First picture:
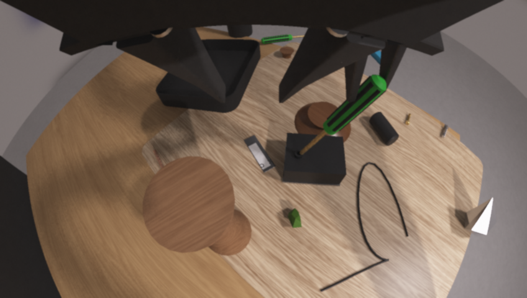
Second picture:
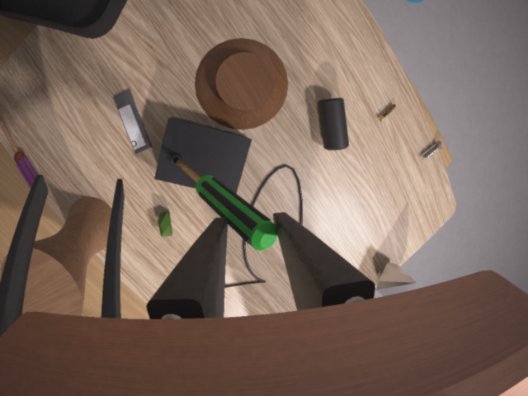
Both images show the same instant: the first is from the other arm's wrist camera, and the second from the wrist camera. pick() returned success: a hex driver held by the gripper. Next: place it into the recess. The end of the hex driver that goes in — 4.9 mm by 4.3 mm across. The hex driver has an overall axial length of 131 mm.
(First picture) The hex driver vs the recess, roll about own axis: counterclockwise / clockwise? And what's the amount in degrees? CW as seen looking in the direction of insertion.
Hard to tell from this view: somewhere between 12.0° clockwise and 29.0° counterclockwise. A closer look or another angle would help.
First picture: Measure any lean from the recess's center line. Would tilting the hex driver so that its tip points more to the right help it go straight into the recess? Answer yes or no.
yes
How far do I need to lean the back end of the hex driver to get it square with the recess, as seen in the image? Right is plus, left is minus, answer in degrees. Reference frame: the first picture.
-22.9°
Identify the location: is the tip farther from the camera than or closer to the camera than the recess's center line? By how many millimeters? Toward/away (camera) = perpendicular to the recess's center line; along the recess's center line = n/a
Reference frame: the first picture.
0.2 mm closer
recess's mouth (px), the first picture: [298, 153]
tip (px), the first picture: [301, 153]
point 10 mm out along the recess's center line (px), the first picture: [299, 148]
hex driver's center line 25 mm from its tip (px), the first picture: [312, 143]
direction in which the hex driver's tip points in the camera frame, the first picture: [-0.33, 0.43, 0.84]
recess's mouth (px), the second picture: [176, 160]
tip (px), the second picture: [179, 162]
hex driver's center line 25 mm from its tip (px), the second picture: [189, 171]
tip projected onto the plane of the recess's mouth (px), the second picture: [179, 161]
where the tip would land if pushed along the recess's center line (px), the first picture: [301, 153]
